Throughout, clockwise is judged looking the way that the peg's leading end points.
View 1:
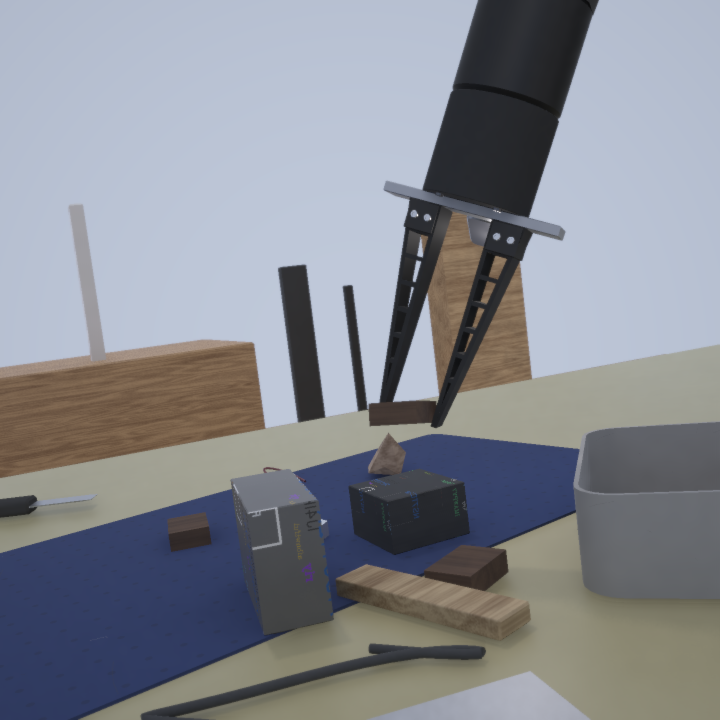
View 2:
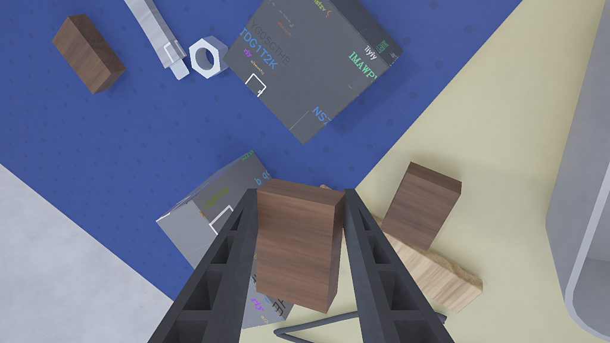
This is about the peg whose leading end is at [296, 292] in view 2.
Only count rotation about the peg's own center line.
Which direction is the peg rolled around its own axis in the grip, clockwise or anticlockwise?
clockwise
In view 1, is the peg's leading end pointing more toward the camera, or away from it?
toward
